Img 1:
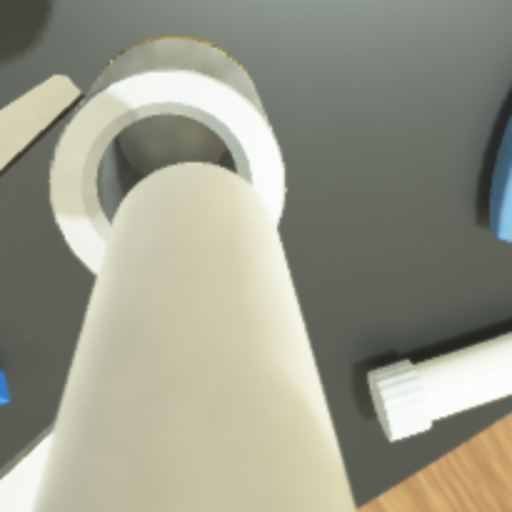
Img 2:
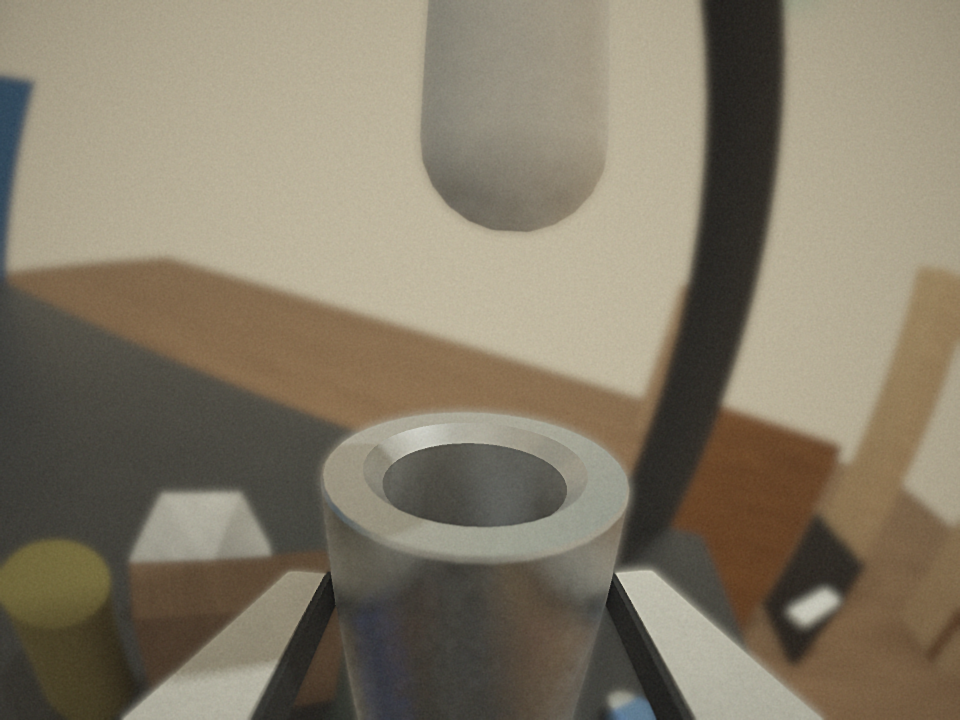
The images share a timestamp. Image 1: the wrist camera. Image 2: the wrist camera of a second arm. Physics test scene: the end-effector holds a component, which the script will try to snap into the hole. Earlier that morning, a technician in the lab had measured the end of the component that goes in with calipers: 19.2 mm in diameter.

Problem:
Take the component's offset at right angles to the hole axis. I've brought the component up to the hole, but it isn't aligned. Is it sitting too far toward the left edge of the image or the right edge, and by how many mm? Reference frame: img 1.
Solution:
The right edge, 4 mm
